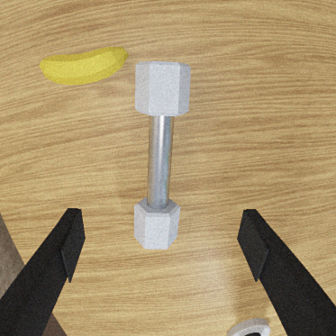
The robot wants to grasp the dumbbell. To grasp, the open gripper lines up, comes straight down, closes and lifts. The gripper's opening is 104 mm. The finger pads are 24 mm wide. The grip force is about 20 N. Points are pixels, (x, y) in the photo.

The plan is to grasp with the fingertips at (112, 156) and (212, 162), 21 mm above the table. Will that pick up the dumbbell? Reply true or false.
true
